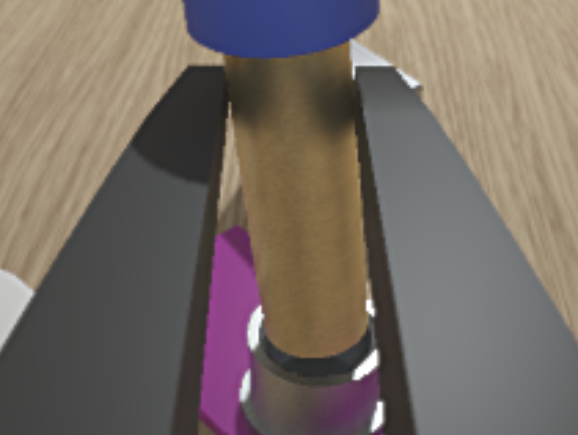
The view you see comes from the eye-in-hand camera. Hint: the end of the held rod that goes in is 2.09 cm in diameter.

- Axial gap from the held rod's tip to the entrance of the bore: 5 mm
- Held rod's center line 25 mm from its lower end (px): [305, 226]
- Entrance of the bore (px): [318, 332]
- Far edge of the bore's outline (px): [320, 295]
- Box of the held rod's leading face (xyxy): [264, 287, 368, 357]
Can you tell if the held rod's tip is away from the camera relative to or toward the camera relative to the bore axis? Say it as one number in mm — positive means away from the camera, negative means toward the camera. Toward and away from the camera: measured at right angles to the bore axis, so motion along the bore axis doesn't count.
-1
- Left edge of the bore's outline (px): [265, 329]
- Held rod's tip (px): [316, 321]
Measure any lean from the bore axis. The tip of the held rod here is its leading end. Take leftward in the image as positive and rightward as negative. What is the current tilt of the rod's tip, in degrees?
-6°
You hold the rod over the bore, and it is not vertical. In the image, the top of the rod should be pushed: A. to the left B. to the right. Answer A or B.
B
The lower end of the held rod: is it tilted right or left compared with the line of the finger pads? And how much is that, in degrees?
Right, 6 deg
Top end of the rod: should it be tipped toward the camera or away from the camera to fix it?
toward
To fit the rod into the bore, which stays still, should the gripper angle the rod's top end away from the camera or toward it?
Angle the top end 4 degrees toward the camera.
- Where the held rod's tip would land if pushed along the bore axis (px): [315, 335]
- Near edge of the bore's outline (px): [316, 373]
